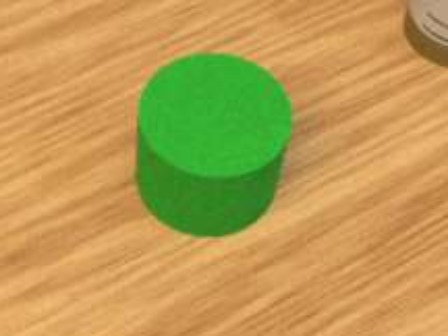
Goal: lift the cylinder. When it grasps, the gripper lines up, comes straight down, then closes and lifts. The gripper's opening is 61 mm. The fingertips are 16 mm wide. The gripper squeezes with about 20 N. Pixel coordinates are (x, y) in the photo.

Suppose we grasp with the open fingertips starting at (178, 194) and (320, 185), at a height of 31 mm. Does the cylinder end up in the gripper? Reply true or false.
false
